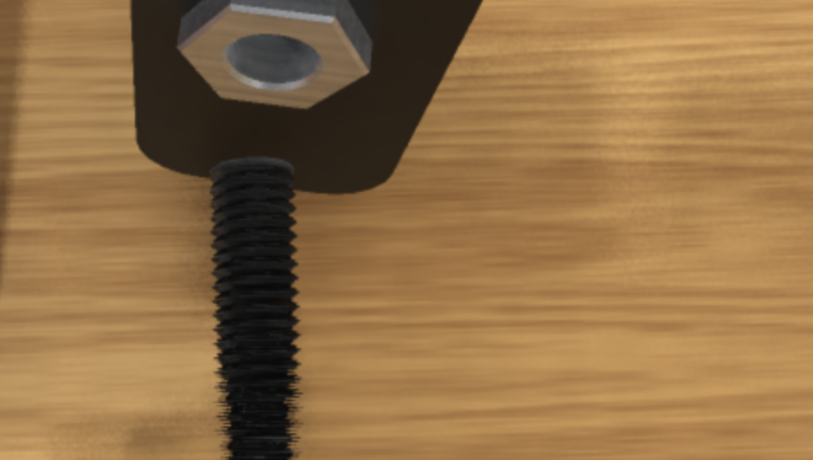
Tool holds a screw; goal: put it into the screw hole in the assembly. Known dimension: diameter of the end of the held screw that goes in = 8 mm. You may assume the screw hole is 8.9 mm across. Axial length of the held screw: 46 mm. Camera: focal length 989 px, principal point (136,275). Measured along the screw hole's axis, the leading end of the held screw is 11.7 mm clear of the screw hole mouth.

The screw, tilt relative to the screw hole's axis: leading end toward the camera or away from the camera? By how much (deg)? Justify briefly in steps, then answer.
If it were straight, the screw would be seen about 64° from end-on
It's seen about 74° from end-on
Its rear end leans 74 - 64 = 10° away from the camera, so its leading end points toward the camera
Final answer: 10 degrees toward

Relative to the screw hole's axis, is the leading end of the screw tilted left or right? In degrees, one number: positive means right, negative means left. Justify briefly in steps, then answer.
Leading end at (251,168)
20 mm back along its center line: (257,385)
If it were straight, that would be at (223,376)
The difference has a component of 35.3 px right
At about 11.49 px/mm, that's 35.3 / 11.49 = 3.1 mm
Its rear end leans asin(3.1 / 20) = 9° that way, so its leading end points left
Final answer: -9

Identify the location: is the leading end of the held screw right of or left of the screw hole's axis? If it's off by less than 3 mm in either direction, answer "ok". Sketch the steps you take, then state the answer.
Leading end at (251,168), screw hole at (271,63)
Gap along the axis ≈ 11.7 mm
Pushed straight in, it lands at (266,59)
Its miss has a component of 6.0 px left
Scale that way ≈ 10.38 px/mm
Offset = 6.0 / 10.38 = 0.6 mm
Final answer: ok
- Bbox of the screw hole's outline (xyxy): [226, 37, 318, 87]
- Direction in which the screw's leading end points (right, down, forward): [-0.01, -0.98, 0.18]
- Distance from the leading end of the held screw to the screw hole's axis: 0.8 mm
